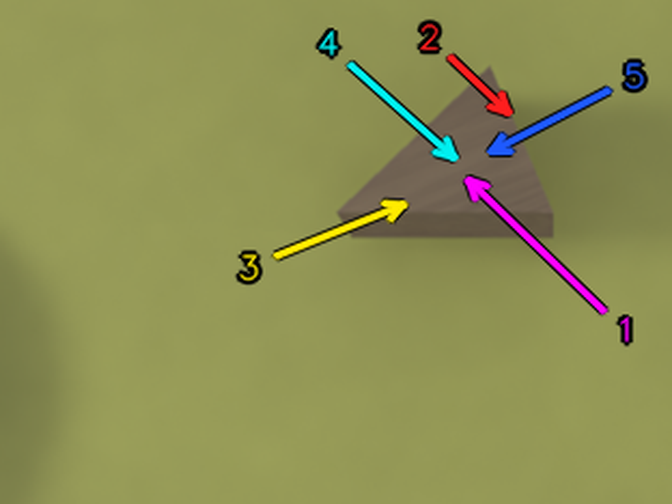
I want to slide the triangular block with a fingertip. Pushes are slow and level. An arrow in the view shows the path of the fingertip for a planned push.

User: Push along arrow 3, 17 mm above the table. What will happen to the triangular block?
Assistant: It slides along with almost no turn.
